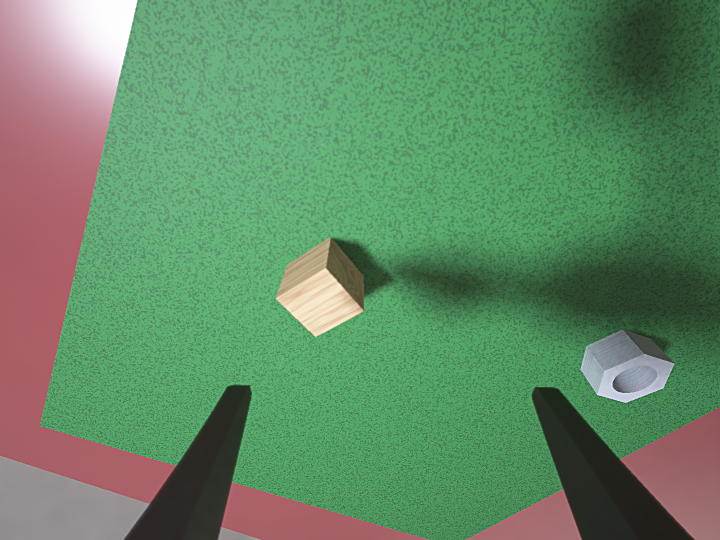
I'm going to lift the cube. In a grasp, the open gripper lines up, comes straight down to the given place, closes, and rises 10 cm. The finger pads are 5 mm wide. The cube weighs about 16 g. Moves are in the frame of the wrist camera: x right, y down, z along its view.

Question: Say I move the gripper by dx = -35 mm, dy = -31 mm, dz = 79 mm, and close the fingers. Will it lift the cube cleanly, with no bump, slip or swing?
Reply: Yes.

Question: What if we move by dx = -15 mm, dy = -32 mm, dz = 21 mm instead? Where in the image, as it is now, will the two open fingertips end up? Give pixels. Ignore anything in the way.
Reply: (229, 283) and (466, 285)

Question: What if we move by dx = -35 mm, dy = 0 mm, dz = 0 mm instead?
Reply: (140, 388) and (421, 391)

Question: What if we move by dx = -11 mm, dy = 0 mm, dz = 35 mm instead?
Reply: (249, 360) and (464, 362)

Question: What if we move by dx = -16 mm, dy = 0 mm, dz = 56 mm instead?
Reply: (253, 349) and (441, 350)
